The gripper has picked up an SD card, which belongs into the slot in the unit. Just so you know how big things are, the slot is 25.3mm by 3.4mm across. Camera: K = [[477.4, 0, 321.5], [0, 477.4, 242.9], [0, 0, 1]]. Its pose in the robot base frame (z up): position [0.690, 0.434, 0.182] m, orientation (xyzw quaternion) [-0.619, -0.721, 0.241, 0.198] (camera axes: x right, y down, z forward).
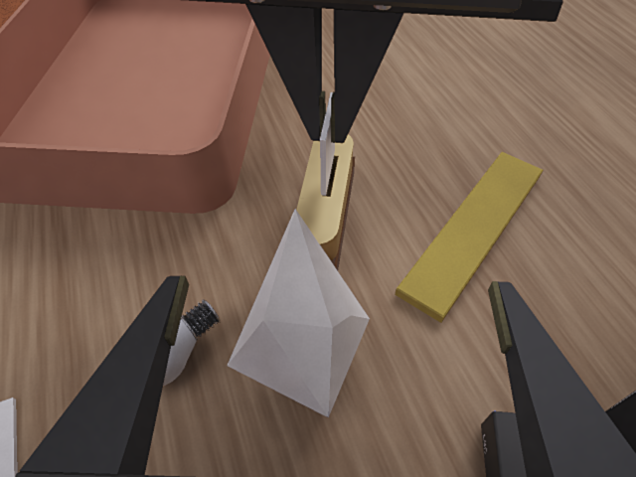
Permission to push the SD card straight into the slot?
No. Swing the SD card's upper end 5° further from the camera, pivoting on its lower end. Move the SD card 1.2 mm to the right and 8.7 mm further from the camera. Then push it straight in.

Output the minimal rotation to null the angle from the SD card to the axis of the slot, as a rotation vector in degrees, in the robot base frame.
[1, -5, 0]

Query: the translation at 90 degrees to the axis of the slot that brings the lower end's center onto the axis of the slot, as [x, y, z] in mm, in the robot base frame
[-8.8, -0.1, 0.0]

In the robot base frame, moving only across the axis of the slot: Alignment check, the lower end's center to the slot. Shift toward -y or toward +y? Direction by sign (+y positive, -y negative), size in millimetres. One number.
-0.1

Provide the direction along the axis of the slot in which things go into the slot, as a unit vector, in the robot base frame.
[0.00, 0.00, -1.00]

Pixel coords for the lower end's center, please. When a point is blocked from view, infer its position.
(327, 172)

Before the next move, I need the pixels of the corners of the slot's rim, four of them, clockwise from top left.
(331, 155), (338, 155), (330, 196), (322, 195)

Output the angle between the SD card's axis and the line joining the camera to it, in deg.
39°

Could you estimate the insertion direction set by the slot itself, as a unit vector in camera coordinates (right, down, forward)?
[0.01, 0.59, 0.81]

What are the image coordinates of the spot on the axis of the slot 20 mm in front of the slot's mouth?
(330, 140)

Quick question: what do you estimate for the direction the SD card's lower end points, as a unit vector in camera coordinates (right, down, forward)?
[0.01, 0.51, 0.86]

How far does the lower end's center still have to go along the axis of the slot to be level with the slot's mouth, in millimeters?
10.5 mm

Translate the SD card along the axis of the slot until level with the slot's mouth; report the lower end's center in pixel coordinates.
(328, 189)

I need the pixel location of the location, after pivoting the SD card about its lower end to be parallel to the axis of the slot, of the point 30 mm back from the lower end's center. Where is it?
(327, 113)
